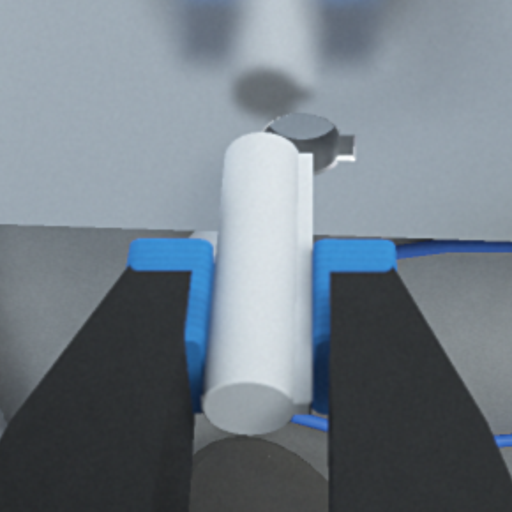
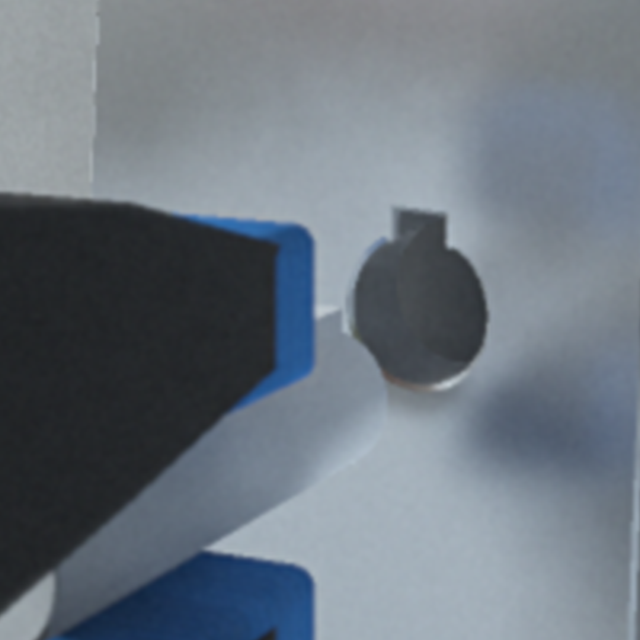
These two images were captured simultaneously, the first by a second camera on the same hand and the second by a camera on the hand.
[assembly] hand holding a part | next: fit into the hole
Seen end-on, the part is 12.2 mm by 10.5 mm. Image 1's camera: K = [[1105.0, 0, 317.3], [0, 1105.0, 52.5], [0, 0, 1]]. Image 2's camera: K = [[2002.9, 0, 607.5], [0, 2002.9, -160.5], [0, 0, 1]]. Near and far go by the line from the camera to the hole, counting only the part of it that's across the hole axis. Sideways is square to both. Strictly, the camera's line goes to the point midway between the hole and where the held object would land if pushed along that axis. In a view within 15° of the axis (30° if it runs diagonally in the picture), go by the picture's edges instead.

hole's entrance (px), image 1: (301, 145)
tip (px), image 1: (262, 159)
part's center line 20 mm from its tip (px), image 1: (256, 270)
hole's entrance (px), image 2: (416, 310)
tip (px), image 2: (328, 395)
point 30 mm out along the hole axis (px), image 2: (204, 410)
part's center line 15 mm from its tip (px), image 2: (220, 450)
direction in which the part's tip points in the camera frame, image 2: [0.37, 0.00, 0.93]
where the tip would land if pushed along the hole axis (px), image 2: (372, 373)
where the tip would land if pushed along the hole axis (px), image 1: (264, 125)

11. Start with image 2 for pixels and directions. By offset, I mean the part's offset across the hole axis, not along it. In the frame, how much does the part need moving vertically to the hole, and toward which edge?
2.9 mm, toward the top edge

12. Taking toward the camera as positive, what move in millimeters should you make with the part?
6.0 mm

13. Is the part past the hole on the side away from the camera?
Yes

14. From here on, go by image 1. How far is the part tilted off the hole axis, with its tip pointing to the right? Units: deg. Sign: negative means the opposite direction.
0

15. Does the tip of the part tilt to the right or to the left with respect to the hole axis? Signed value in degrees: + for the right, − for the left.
0

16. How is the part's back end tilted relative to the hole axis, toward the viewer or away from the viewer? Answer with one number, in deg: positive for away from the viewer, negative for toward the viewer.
0
